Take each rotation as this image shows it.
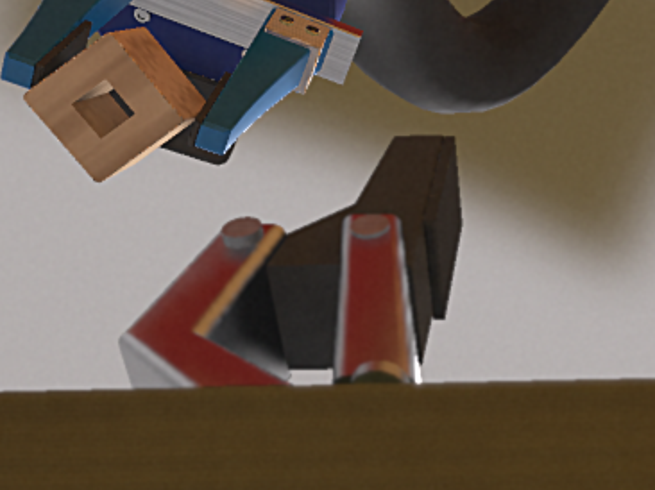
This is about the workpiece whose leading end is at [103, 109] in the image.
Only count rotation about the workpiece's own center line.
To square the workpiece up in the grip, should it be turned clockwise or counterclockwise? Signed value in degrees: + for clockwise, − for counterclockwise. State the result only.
-32
